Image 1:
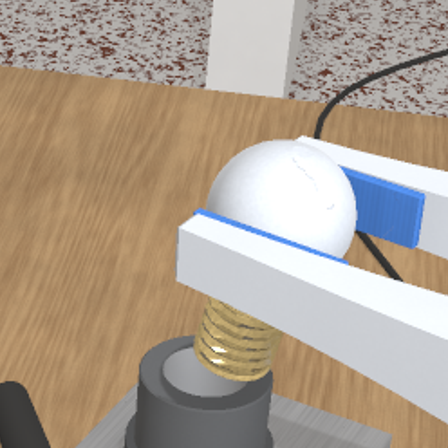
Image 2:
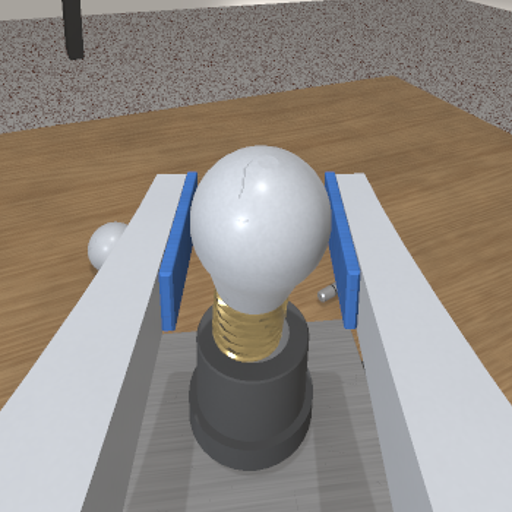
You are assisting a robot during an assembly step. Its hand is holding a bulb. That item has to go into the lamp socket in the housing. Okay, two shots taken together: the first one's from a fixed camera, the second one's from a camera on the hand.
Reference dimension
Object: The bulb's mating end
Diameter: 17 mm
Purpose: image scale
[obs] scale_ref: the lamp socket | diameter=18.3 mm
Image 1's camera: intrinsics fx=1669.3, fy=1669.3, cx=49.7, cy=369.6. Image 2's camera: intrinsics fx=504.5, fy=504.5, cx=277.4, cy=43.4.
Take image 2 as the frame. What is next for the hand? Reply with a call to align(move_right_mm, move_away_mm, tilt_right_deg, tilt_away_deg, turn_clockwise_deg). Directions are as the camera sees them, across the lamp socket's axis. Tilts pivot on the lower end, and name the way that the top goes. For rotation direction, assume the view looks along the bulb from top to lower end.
align(1.5, 6.4, -4, 10, 0)
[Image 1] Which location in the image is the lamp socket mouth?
[206, 371]
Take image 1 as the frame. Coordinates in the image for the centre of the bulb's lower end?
[231, 357]
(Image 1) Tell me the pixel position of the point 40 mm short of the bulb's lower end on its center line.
[287, 195]
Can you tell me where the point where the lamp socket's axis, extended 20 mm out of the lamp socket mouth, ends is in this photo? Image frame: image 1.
[214, 291]
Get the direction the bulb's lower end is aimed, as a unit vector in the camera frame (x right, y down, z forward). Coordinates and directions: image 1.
[-0.20, 0.77, 0.60]
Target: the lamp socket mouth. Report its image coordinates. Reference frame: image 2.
[253, 330]
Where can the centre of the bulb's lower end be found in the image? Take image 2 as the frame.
[247, 328]
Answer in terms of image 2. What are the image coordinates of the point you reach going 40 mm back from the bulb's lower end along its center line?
[263, 200]
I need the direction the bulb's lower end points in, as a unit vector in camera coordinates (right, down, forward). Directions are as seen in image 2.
[-0.11, 0.89, 0.44]
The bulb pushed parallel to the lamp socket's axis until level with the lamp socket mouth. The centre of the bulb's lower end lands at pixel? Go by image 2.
[246, 352]
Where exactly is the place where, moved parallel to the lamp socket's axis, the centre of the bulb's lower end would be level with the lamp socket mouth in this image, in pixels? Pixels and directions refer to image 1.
[228, 385]
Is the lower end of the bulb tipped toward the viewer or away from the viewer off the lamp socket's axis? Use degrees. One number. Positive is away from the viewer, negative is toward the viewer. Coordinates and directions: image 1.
+1
